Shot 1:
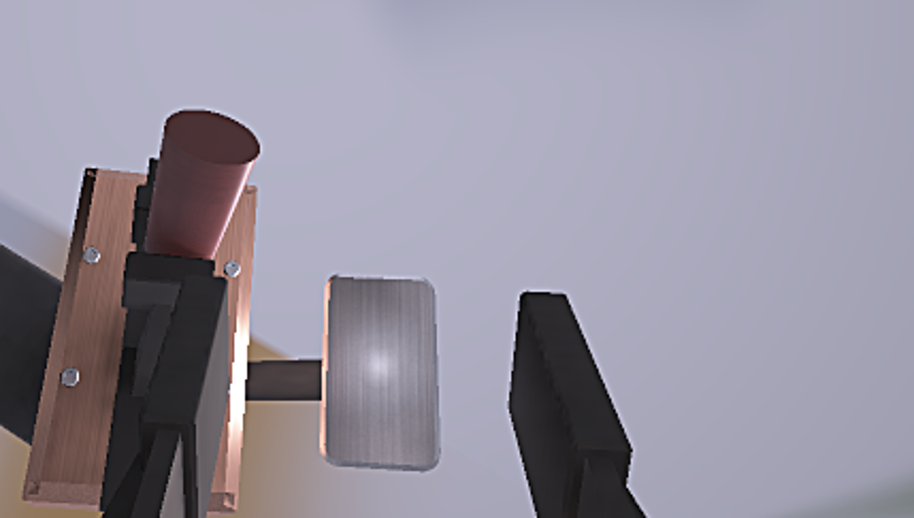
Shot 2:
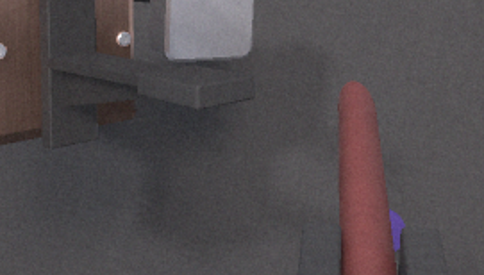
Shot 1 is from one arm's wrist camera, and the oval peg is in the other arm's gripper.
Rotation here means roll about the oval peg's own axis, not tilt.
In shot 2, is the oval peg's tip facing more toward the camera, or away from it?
away
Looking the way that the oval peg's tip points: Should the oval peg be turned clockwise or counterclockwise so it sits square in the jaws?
clockwise
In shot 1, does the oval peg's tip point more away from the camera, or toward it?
toward
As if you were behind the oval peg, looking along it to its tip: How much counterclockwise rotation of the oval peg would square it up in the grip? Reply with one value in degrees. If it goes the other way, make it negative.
-12
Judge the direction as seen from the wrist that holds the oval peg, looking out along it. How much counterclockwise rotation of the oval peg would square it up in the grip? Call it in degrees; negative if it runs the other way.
-12
